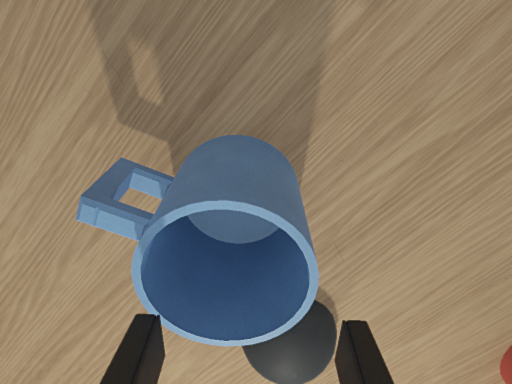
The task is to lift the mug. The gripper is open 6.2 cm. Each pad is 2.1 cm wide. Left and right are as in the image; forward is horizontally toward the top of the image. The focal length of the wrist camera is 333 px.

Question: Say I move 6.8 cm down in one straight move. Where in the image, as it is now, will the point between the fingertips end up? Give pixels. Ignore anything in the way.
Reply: [253, 231]

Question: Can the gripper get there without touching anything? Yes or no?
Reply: No
